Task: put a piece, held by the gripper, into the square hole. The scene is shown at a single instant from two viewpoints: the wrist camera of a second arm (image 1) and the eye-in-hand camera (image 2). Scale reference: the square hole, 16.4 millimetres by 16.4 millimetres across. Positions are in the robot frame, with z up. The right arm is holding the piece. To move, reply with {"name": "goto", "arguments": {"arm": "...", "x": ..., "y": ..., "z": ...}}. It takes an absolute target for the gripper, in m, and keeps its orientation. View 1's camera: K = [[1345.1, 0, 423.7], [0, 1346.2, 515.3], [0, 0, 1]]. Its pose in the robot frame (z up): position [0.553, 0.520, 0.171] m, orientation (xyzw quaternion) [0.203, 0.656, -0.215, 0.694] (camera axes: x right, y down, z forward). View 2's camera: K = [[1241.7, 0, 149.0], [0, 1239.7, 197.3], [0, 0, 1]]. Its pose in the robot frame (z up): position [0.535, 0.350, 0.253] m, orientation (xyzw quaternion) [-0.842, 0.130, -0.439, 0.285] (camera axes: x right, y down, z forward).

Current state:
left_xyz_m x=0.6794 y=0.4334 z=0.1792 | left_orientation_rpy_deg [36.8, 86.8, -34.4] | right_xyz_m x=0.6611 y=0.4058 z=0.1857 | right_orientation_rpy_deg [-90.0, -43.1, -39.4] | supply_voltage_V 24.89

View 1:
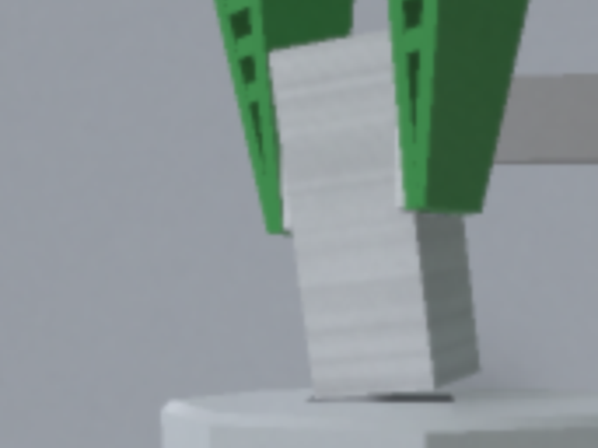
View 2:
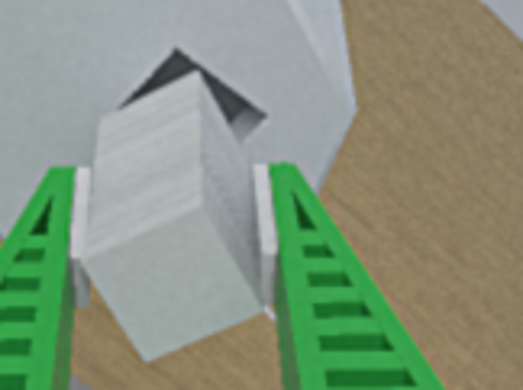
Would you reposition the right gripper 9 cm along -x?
{"name": "goto", "arguments": {"arm": "right", "x": 0.5711, "y": 0.4058, "z": 0.1857}}
